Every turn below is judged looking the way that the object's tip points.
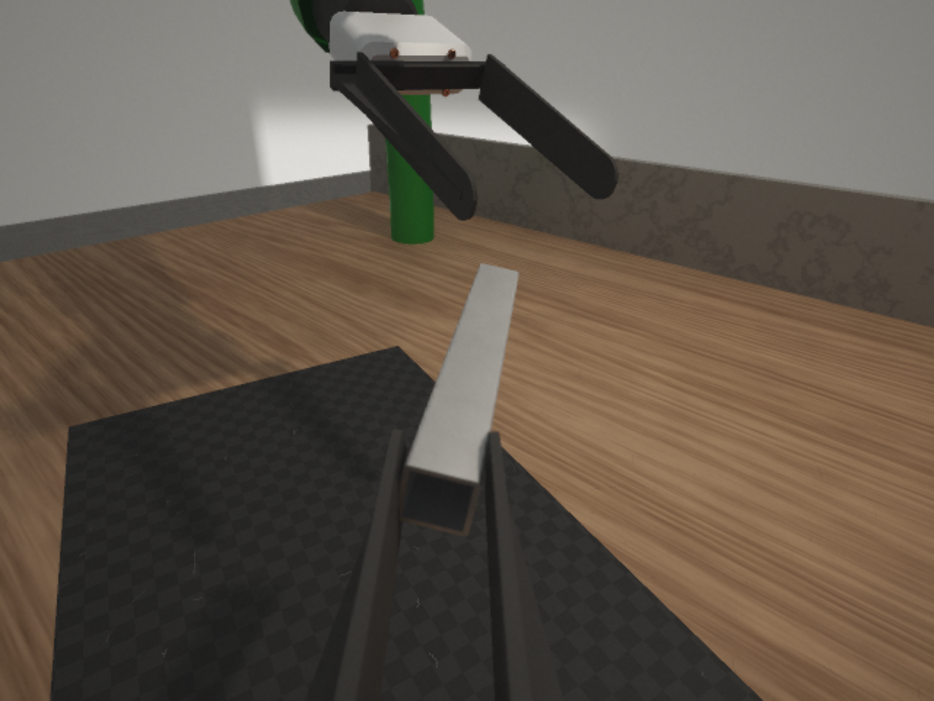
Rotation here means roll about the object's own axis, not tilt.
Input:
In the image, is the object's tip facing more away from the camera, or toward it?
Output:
Away
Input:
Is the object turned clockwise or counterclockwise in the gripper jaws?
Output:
Clockwise
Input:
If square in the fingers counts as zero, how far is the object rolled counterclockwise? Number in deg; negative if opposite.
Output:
-9
